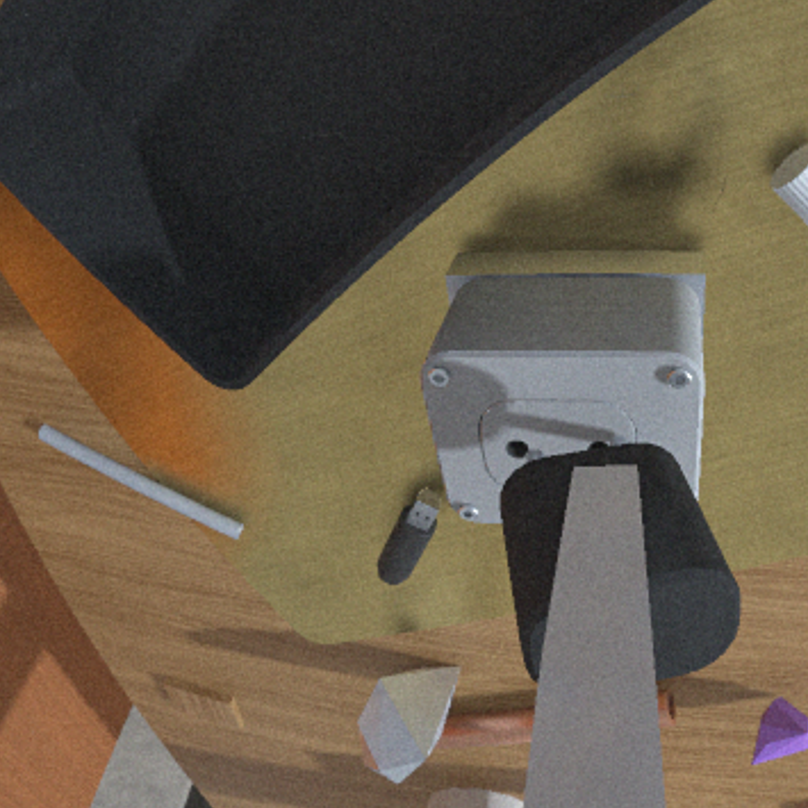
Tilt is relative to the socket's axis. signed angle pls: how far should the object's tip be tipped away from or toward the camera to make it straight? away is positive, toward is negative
-10°

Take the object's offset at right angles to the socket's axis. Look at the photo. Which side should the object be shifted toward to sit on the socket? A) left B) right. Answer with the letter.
A

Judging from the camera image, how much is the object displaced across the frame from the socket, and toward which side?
4.1 mm toward the right

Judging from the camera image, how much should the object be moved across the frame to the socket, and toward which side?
4.1 mm toward the left

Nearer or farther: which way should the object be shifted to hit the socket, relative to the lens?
Farther

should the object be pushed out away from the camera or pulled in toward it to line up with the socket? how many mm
pushed out away from the camera, 4.7 mm

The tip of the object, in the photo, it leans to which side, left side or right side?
left

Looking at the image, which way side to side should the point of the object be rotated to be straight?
Right
